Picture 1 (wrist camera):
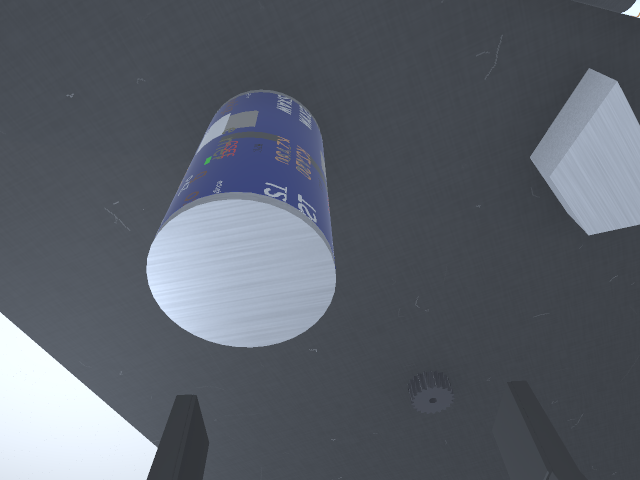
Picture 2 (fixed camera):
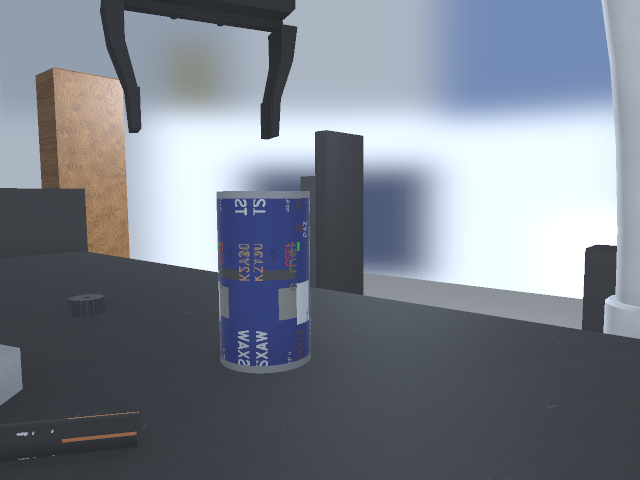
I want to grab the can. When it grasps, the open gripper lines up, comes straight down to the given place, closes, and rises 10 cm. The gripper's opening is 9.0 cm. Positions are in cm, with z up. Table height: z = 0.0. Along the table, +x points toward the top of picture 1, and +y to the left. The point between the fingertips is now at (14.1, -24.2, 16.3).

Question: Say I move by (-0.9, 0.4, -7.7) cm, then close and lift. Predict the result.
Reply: A finger hits the can on the way in.

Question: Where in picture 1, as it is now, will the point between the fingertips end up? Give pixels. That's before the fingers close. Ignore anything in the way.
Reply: (326, 278)

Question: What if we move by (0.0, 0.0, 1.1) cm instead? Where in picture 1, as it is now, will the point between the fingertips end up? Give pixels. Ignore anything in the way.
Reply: (355, 445)

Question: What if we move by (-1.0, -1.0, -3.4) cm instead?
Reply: (368, 349)

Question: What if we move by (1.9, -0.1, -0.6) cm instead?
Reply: (356, 354)
